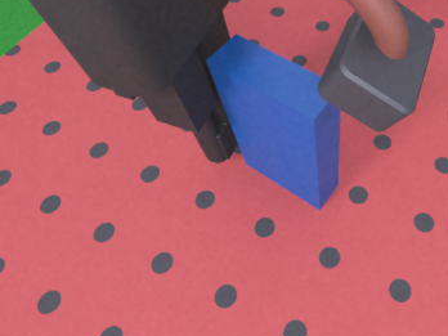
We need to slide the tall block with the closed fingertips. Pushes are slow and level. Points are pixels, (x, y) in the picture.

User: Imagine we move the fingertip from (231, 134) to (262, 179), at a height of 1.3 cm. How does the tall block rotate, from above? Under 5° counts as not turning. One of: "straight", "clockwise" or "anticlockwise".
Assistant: anticlockwise
